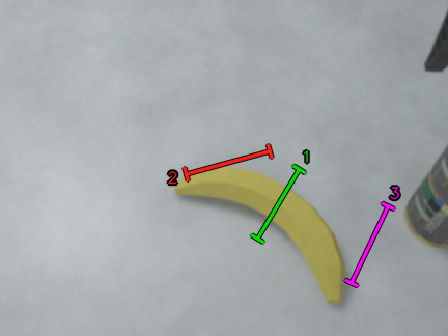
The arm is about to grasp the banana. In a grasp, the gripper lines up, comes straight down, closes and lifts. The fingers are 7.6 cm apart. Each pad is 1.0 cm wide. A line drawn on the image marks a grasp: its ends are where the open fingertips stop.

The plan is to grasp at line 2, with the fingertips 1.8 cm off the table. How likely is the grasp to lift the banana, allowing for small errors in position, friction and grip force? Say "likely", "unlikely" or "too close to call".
unlikely
